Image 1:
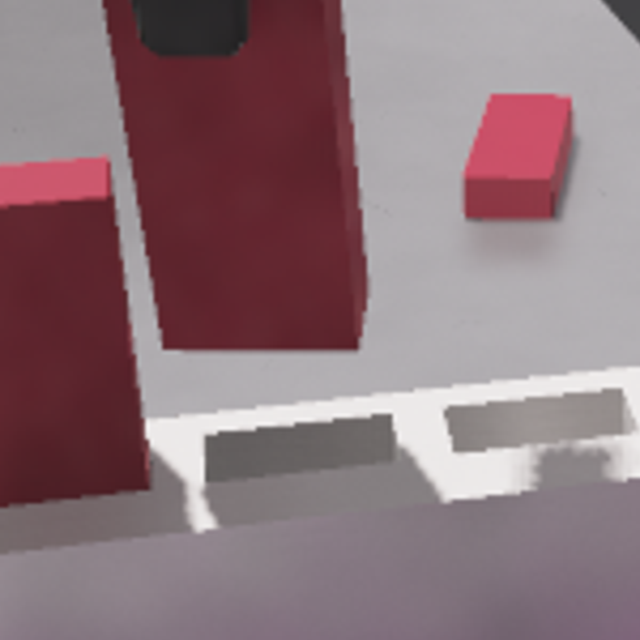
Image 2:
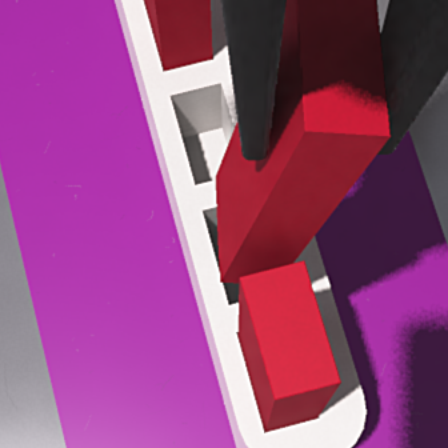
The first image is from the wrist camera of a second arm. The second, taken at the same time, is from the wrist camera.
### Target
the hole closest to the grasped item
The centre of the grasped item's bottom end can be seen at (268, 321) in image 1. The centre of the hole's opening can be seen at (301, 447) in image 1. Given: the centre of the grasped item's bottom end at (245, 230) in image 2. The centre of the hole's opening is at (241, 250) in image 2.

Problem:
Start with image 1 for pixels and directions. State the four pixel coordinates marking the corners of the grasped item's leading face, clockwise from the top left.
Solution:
(179, 290), (369, 291), (359, 353), (162, 351)
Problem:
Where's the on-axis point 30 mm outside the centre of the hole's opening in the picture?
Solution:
(279, 227)
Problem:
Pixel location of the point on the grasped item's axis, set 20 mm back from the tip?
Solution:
(249, 184)
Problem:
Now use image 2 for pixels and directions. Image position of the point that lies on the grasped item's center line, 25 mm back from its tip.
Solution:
(276, 174)
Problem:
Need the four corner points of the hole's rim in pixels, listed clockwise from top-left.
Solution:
(201, 210), (254, 196), (282, 291), (228, 305)
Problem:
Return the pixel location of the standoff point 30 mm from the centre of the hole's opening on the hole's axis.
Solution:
(243, 194)
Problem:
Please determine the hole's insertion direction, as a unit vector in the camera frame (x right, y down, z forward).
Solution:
[0.00, 0.19, 0.98]
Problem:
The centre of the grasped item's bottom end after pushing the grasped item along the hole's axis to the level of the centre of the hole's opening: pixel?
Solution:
(244, 260)
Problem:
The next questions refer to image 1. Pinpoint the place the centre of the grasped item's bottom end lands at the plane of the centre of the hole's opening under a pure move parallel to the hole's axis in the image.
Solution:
(281, 449)
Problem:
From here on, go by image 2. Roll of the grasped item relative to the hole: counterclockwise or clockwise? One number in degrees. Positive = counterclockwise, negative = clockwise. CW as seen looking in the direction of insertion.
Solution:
-12
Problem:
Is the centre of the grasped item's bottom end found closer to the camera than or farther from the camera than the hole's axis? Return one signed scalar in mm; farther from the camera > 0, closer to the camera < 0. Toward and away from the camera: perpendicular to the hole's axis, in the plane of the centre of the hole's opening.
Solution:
-2.4
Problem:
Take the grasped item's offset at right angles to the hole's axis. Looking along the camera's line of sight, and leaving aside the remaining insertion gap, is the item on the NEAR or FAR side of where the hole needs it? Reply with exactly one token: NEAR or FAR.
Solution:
NEAR
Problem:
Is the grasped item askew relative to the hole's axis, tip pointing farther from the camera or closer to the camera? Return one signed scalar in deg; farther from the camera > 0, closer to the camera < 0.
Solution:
-2
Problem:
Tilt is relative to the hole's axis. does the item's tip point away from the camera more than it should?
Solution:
no
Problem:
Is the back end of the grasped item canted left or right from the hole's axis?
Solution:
right
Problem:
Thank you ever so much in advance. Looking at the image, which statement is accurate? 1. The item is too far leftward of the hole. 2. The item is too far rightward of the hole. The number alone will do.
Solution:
2
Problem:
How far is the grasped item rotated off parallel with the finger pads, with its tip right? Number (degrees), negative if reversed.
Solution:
-12
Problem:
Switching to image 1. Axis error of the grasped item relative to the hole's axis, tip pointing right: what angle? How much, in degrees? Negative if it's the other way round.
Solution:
1
